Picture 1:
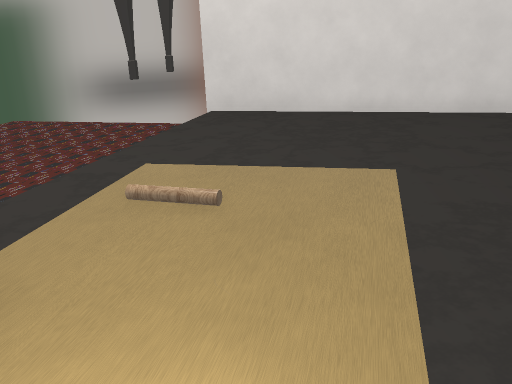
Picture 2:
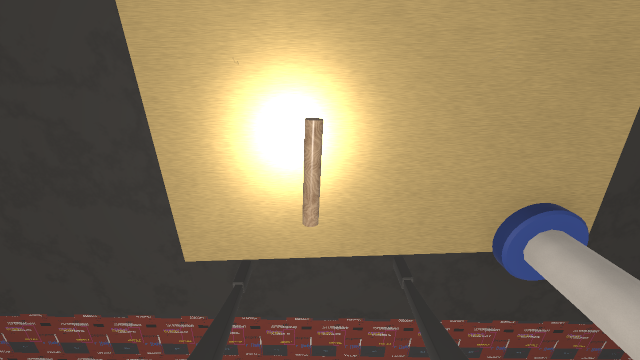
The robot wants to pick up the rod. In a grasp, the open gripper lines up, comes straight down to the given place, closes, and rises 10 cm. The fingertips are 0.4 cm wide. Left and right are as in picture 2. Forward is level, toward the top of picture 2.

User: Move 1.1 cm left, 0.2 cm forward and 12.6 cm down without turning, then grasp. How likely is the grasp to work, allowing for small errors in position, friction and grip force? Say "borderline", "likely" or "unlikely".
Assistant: borderline

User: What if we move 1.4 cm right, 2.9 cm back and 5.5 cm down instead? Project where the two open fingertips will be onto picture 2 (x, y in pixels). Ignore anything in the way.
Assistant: (289, 248) and (387, 246)

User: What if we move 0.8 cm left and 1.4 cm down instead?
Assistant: (243, 249) and (372, 245)

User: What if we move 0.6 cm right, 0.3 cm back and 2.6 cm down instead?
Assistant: (271, 242) and (391, 239)

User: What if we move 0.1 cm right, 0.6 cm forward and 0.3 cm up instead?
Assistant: (251, 260) and (398, 256)

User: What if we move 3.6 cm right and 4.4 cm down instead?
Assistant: (317, 222) and (427, 219)

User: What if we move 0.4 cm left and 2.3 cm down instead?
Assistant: (253, 241) and (377, 237)

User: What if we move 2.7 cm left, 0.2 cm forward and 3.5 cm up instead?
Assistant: (167, 317) and (351, 312)
